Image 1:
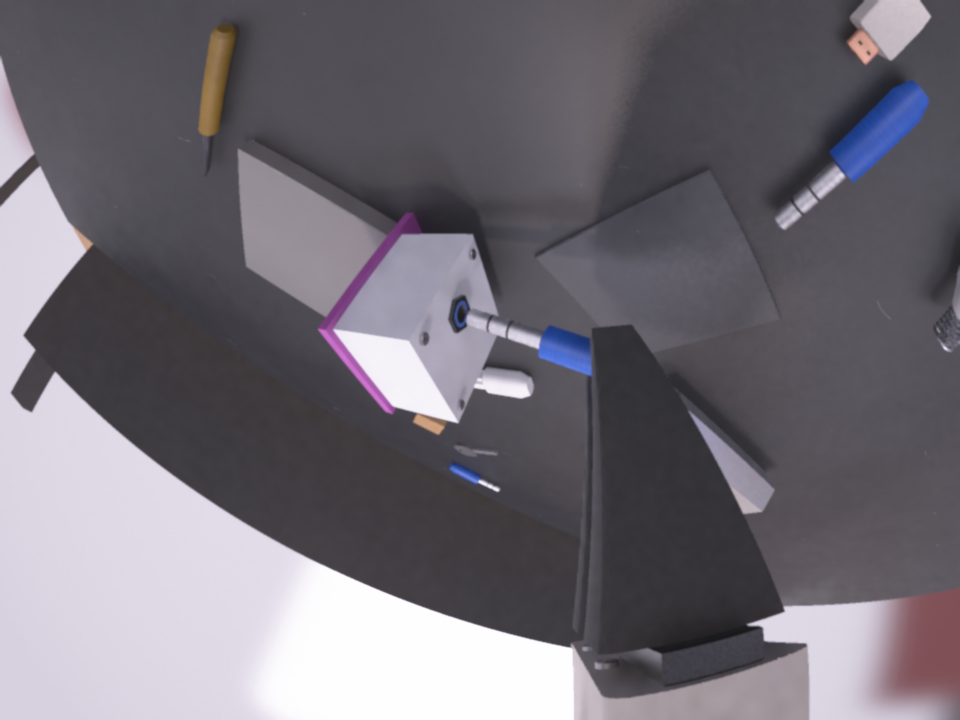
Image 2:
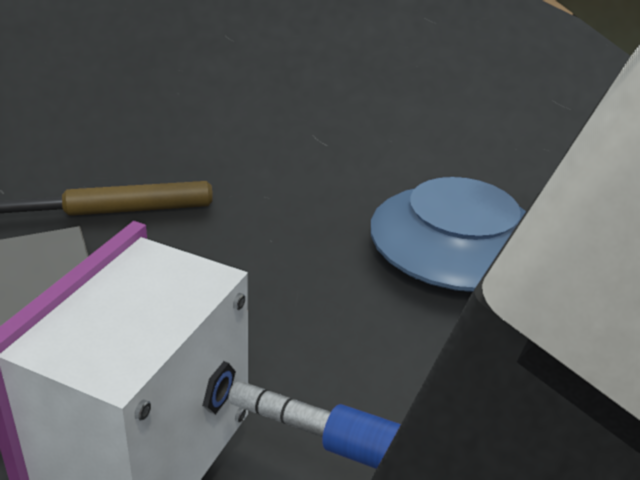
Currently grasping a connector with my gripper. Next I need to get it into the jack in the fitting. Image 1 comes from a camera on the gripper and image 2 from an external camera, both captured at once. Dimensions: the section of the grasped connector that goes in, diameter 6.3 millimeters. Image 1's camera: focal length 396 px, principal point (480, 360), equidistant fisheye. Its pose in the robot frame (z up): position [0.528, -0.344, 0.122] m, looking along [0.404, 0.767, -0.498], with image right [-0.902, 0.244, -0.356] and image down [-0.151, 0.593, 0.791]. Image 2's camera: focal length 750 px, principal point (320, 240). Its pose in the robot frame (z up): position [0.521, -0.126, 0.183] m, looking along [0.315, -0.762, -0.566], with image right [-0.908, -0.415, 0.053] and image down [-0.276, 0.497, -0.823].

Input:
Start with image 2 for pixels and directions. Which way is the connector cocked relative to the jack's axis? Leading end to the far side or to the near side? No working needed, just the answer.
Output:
Far side
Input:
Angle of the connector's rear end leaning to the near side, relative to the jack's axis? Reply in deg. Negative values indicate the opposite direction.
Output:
10
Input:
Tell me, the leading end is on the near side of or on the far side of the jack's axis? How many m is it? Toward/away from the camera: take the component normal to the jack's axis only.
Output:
0.0005 m to the near side
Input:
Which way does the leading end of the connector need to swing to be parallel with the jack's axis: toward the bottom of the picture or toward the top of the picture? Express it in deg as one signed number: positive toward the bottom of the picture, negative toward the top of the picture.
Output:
-1
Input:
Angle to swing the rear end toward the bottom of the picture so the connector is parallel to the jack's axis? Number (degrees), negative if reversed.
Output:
1
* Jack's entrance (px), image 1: (461, 314)
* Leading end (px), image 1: (469, 316)
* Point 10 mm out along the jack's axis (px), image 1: (486, 316)
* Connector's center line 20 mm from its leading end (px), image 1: (518, 332)
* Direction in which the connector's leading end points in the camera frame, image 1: [-0.86, -0.32, 0.40]
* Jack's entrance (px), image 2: (222, 389)
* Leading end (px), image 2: (233, 391)
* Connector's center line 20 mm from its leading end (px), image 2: (299, 414)
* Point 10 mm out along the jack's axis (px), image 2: (255, 402)
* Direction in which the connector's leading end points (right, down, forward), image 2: [-0.86, -0.19, 0.47]
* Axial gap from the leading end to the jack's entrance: 0.0034 m
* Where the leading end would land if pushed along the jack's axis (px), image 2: (222, 387)
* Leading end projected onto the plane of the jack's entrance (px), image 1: (460, 315)
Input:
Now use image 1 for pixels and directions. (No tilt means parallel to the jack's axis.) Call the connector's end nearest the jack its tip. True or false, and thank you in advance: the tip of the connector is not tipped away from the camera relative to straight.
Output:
False
